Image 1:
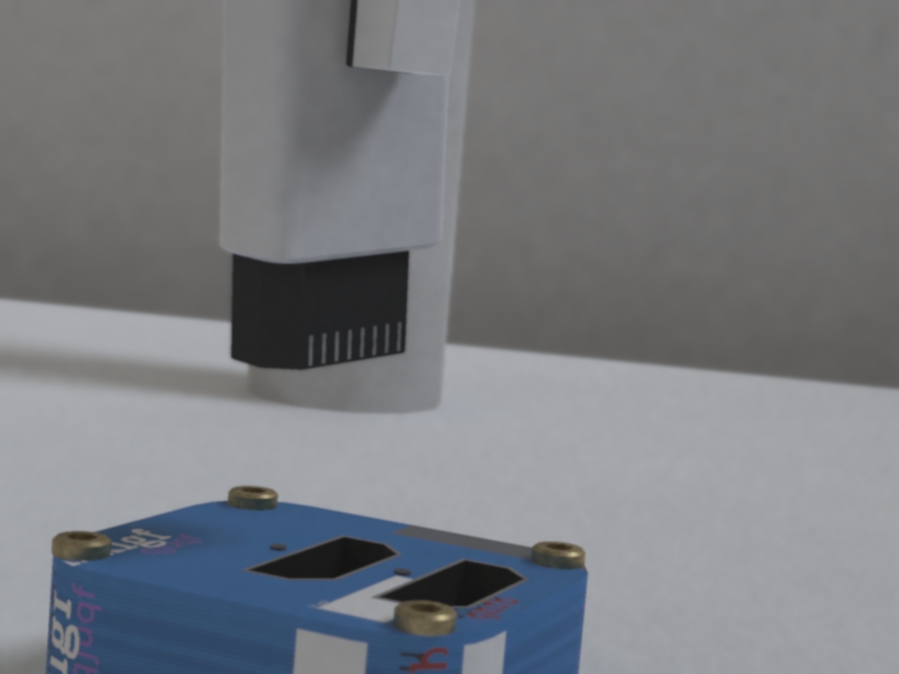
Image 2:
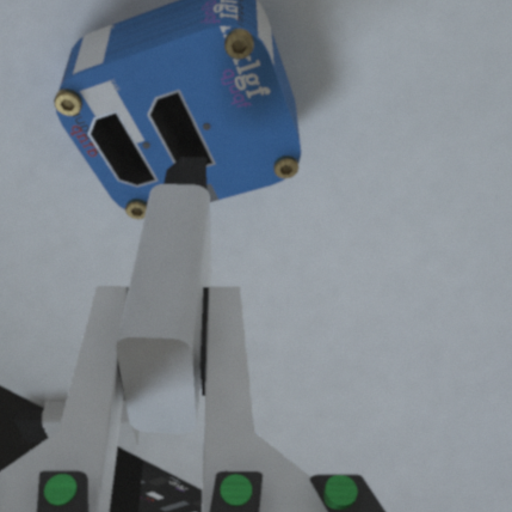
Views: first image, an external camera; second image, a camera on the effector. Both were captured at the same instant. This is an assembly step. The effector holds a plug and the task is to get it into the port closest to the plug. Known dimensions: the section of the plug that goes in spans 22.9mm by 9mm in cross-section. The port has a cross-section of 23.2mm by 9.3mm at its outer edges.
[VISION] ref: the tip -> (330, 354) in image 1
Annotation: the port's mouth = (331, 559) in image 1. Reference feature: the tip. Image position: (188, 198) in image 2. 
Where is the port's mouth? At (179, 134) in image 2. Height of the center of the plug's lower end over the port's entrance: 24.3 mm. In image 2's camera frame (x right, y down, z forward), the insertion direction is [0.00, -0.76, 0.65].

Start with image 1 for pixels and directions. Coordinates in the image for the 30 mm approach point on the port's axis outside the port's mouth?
(351, 310)
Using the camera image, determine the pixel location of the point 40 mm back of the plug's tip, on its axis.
(340, 14)
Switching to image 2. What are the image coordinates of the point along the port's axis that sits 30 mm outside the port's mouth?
(172, 215)
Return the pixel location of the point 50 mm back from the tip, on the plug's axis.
(161, 368)
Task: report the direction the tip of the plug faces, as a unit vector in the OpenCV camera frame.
[0.05, -0.69, 0.72]
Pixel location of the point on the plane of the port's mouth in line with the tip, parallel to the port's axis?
(192, 134)
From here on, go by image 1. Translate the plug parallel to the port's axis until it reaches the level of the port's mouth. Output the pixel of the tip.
(314, 553)
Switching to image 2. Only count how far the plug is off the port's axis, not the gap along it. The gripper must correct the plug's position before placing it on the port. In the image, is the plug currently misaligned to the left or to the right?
To the right
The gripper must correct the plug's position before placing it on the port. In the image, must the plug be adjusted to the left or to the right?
To the left
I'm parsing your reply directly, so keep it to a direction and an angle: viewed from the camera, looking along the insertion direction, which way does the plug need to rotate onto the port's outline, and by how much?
counterclockwise 20.3°
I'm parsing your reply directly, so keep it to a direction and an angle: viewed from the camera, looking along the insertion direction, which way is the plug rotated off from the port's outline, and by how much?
clockwise 20.3°
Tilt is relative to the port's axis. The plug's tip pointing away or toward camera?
away
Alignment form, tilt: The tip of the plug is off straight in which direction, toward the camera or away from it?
The tip is off straight by 5.4° away from the camera.
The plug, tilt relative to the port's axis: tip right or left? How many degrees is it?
Right, 3.2°
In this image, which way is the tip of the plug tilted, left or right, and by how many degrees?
Right, 3.2 degrees
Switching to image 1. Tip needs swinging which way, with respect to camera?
Toward the camera.
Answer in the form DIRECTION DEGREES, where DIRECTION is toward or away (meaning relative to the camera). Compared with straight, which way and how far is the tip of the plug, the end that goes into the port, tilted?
away 5.7
